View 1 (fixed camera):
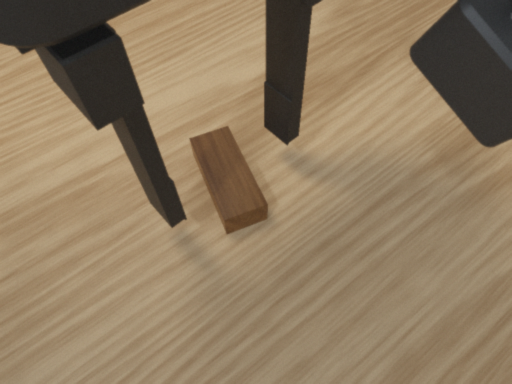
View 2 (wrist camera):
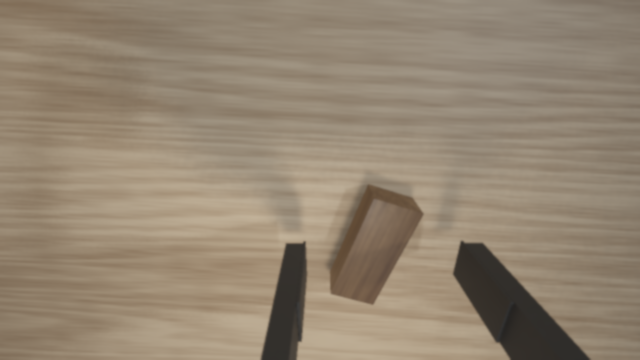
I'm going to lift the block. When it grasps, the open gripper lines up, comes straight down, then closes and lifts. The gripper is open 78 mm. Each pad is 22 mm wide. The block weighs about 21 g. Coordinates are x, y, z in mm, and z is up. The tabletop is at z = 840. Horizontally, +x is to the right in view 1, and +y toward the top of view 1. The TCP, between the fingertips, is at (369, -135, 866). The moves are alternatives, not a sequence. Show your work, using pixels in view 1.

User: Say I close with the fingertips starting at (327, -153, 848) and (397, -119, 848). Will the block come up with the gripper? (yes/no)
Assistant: Open fingertips: (163, 211) and (274, 166)
Their height above the table: 8 mm
Way in: clear.
The fingers overlap it by 11 mm from their tips.
Width at the pads: 27 mm
Once gripped, the pads press on it head-on.
Weight: about 21 g
Center of mass: (227, 177), 5 mm horizontally from the middle of where it's gripped
The pads can hold that.
Answer: yes

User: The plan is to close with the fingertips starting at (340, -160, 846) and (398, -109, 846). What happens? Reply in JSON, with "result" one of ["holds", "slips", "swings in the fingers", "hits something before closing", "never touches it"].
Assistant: Open fingertips: (182, 223) and (274, 155)
Their height above the table: 6 mm
Way in: clear.
The fingers overlap it by 12 mm from their tips.
Width at the pads: 36 mm
Once gripped, the pads press on it head-on.
Weight: about 21 g
Center of mass: (227, 177), 6 mm horizontally from the middle of where it's gripped
The pads can hold that.
Answer: {"result": "holds"}

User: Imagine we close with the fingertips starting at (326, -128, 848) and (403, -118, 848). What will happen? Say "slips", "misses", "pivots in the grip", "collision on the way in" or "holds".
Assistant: Open fingertips: (166, 179) and (282, 165)
Their height above the table: 8 mm
Way in: clear.
The fingers overlap it by 11 mm from their tips.
Width at the pads: 34 mm
Once gripped, the pads press on it head-on.
Weight: about 21 g
Center of mass: (227, 177), 6 mm horizontally from the middle of where it's gripped
The pads can hold that.
Answer: holds

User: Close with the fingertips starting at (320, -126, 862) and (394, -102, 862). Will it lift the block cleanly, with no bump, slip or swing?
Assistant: Open fingertips: (151, 162) and (268, 132)
Their height above the table: 22 mm
Way in: clear.
Between the pads: nothing. They close 4 mm short of it.
Answer: No

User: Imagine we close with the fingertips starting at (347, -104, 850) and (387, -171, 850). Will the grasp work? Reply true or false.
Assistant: Open fingertips: (199, 147) and (259, 234)
Their height above the table: 10 mm
Way in: a finger hits the block at (191, 143).
Answer: false

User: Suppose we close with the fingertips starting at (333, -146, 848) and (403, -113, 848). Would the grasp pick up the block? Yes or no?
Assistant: Open fingertips: (174, 202) and (283, 159)
Their height above the table: 8 mm
Way in: clear.
The fingers overlap it by 11 mm from their tips.
Width at the pads: 28 mm
Once gripped, the pads press on it head-on.
Weight: about 21 g
Center of mass: (227, 177), 2 mm horizontally from the middle of where it's gripped
The pads can hold that.
Answer: Yes
